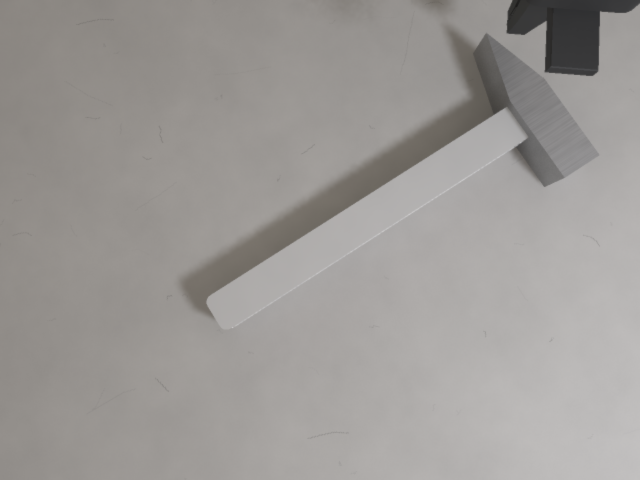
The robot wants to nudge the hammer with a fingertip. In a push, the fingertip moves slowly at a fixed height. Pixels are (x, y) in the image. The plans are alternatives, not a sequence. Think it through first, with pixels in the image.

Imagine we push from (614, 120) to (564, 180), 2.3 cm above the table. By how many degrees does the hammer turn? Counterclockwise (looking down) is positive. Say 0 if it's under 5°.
Center of mass: (512, 131)
Looking along the push, its line passes 4.6 cm left of the center of mass.
Pushing on the left turns it clockwise.
Answer: -29

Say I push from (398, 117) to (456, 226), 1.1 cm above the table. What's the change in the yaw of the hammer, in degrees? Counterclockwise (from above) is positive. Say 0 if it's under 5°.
Center of mass: (512, 131)
Looking along the push, its line passes 6.6 cm right of the center of mass.
Pushing on the right turns it counterclockwise.
Answer: 36

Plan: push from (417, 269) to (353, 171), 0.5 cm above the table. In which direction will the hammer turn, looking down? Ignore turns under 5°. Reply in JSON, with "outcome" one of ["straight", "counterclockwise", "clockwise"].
Center of mass: (512, 131)
Looking along the push, its line passes 10.7 cm left of the center of mass.
Pushing on the left turns it clockwise.
Answer: {"outcome": "clockwise"}

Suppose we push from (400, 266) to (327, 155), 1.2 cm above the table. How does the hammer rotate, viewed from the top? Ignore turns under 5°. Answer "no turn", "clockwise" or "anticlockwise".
Center of mass: (512, 131)
Looking along the push, its line passes 11.7 cm left of the center of mass.
Pushing on the left turns it clockwise.
Answer: clockwise

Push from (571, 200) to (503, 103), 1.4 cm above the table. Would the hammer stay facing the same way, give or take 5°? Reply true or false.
Center of mass: (512, 131)
Looking along the push, its line passes 0.6 cm right of the center of mass.
Pushing on the right turns it counterclockwise.
Answer: false
